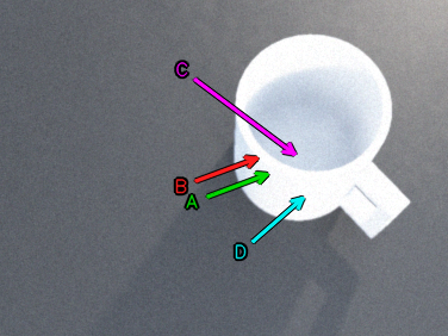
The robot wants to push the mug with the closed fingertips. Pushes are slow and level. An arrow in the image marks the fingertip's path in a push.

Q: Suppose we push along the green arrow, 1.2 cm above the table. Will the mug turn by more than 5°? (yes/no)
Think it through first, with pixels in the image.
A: The push goes from [208, 196] to [266, 174].
In the image, it goes mostly right.
The center of mass is at [310, 146]. Projected to the push's height, it's at [305, 160].
The push's line passes through the center of mass.
Pushing right, through the center of mass, slides it with almost no turn.
Answer: no
